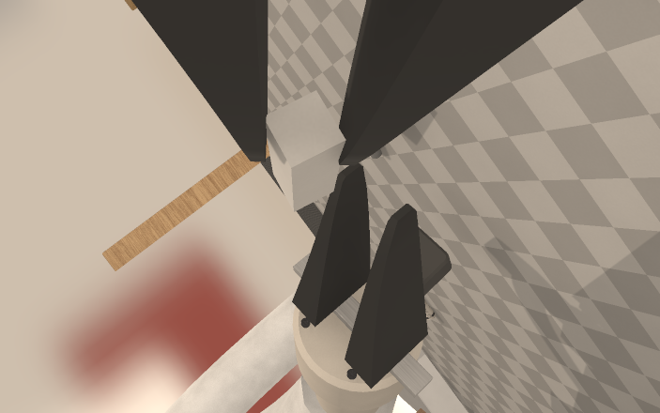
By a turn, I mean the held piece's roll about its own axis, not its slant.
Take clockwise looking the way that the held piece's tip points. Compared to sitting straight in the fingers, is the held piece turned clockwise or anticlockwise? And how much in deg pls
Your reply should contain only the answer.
anticlockwise, 30°
